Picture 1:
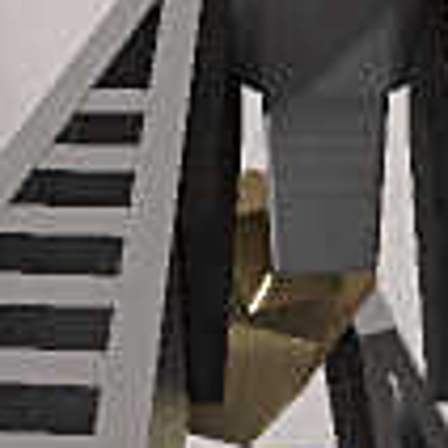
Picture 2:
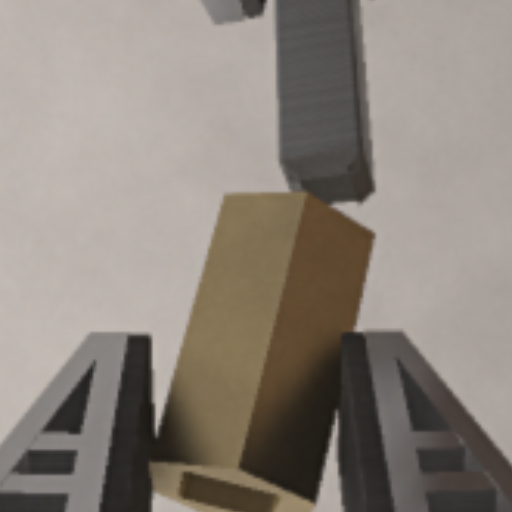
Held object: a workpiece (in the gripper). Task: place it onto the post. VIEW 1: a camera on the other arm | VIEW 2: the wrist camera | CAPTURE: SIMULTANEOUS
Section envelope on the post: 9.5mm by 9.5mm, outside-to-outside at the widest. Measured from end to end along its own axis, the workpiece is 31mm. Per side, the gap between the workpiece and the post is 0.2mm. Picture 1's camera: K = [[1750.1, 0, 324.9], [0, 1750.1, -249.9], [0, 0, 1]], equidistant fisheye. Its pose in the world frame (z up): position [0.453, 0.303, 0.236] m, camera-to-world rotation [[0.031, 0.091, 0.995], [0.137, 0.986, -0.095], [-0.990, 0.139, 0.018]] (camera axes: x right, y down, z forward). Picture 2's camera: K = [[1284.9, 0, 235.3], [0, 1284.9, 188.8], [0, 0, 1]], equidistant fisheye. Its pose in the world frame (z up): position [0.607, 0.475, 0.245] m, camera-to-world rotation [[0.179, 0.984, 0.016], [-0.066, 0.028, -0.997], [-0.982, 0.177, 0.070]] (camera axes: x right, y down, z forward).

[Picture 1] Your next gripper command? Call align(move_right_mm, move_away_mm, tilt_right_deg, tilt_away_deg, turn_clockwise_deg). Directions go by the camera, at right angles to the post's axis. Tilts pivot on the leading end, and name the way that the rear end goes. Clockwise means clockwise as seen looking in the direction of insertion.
align(4.1, -0.3, 14, -1, -21)
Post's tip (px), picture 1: (325, 234)
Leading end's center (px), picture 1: (281, 254)
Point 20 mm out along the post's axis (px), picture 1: (325, 319)
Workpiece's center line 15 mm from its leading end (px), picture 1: (249, 314)
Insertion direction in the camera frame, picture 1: [0.00, -0.67, -0.75]
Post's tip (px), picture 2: (328, 190)
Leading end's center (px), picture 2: (294, 232)
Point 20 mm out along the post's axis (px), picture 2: (336, 351)
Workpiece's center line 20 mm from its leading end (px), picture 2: (253, 397)
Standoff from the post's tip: 5 mm
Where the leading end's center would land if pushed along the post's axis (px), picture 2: (293, 196)
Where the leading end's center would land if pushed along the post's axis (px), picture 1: (280, 232)
